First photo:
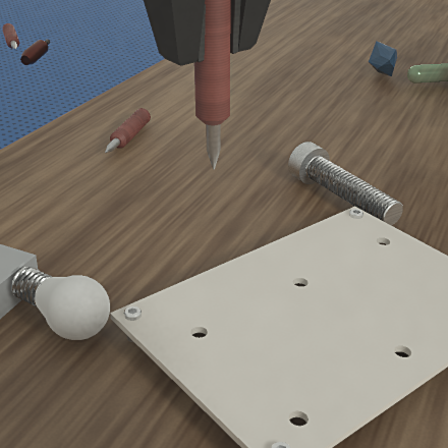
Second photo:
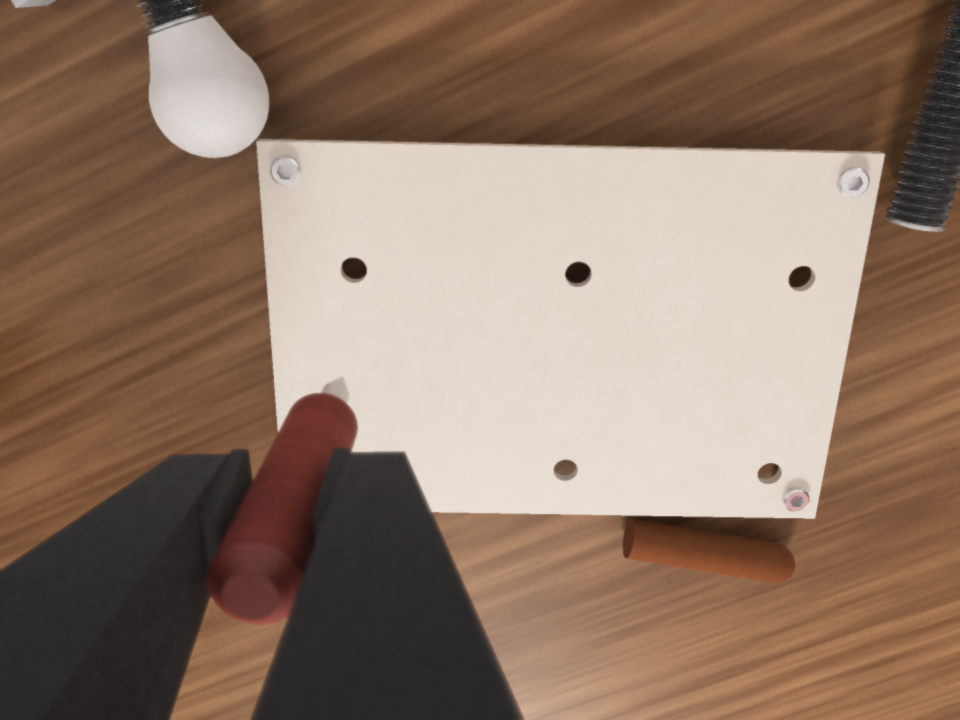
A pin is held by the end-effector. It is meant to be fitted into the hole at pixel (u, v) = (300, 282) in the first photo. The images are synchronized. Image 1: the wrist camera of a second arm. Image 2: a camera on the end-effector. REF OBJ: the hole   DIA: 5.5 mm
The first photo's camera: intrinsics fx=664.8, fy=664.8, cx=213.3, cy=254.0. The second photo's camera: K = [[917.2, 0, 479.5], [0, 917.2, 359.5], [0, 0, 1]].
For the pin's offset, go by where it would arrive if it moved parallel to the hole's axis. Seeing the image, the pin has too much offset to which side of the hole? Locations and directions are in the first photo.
The left
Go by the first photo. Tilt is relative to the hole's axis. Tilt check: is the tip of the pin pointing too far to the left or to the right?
right
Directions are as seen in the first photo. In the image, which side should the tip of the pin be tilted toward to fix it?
Left
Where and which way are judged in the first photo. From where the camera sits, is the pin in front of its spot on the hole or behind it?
in front
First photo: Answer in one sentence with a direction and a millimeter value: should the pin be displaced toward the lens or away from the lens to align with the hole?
It should be displaced 27.3 mm away from the lens.
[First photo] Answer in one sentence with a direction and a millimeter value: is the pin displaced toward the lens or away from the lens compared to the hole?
It is displaced 27.3 mm toward the lens.
